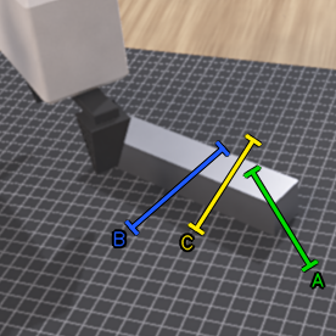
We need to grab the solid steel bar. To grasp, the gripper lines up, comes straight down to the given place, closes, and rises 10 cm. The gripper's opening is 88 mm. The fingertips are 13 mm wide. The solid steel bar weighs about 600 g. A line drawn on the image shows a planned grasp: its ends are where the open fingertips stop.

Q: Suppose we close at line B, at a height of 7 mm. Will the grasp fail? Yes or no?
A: No
